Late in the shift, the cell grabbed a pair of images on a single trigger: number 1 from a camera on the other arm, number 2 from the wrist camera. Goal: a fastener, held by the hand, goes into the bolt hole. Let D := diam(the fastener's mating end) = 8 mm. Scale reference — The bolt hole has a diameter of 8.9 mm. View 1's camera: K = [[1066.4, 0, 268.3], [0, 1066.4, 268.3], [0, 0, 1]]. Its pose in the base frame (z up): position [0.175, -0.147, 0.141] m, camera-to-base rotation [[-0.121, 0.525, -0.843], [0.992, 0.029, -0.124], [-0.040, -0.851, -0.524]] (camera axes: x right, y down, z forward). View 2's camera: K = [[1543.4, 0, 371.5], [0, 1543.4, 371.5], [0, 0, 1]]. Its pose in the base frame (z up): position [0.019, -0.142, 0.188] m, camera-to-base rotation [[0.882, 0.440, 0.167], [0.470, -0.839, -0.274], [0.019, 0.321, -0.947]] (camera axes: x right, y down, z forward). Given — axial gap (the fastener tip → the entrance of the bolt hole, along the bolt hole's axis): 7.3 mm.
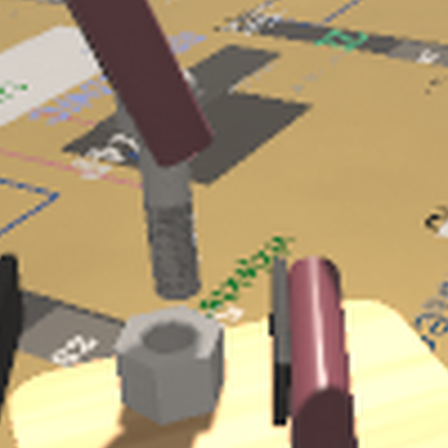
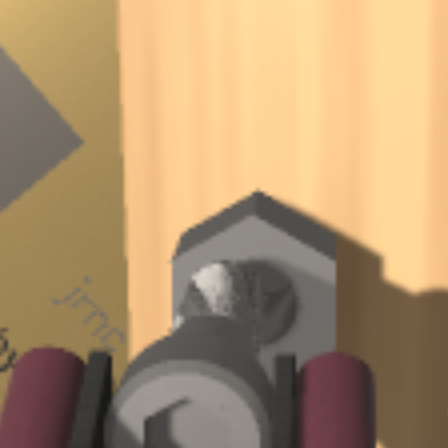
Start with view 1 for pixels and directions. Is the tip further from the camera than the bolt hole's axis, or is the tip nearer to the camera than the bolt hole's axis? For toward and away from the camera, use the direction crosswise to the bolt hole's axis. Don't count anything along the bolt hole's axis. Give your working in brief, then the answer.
View 1: tip at [178, 289], bolt hole at [168, 335]
View 2: tip at [226, 298], bolt hole at [253, 306]
Let g be the gap along the axis, d the offset away from view 1's camera, and s the offset to the right in view 1
s ≈ 2.4 mm
In view 1 it looks 7.6 mm out along the axis: 0.82 g + 0.57 d = 7.6
In view 2 it looks -2.7 mm across the axis (right is positive): -1.0 d + 0.03 s = -2.7
Solving: g = 7.3 mm, d = 2.8 mm
=> further
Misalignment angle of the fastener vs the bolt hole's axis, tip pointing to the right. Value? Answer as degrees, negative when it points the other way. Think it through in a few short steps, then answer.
Tip at [178, 289]
20 mm back along its center line: [166, 182]
If it were straight, that would be at [167, 182]
The difference has a component of 1.3 px to the left
At about 6.36 px/mm, that's 1.3 / 6.36 = 0.2 mm
Its tail end leans asin(0.2 / 20) = 1° that way, so its tip points to the right
=> 1
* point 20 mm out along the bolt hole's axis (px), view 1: [157, 232]
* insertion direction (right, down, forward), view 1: [0.04, 0.85, 0.52]
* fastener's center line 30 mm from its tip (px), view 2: [196, 408]
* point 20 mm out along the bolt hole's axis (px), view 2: [241, 369]
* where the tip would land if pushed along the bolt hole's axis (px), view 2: [231, 278]
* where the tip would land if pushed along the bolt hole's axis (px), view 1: [181, 325]
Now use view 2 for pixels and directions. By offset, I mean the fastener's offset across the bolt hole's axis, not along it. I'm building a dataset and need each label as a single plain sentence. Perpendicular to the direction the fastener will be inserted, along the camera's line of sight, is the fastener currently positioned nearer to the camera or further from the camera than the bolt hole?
It is positioned nearer to the camera.
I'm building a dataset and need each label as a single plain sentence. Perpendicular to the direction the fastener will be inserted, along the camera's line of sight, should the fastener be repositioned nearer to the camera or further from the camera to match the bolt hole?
It should be repositioned further from the camera.
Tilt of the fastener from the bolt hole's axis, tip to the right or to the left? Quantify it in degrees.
0 degrees
